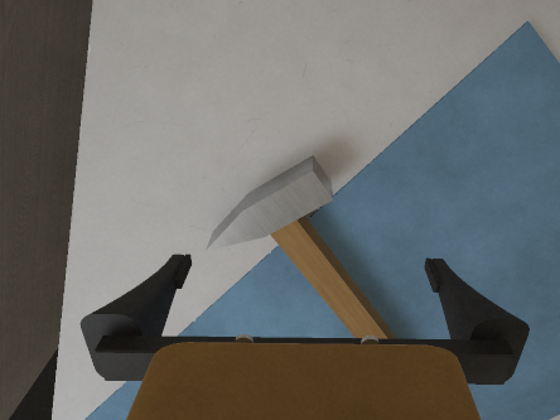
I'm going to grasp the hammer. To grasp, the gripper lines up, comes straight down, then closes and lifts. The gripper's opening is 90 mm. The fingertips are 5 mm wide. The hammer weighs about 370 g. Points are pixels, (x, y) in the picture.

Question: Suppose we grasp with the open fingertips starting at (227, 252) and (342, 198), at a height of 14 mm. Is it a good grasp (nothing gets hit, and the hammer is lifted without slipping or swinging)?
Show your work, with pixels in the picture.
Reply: Way in: clear.
The fingers overlap it by 3 mm from their tips.
Width at the pads: 23 mm
Once gripped, the pads press on it head-on.
Weight: about 370 g
Center of mass: (289, 222), 2 mm horizontally from the middle of where it's gripped
The pads can hold that.
Answer: Yes.
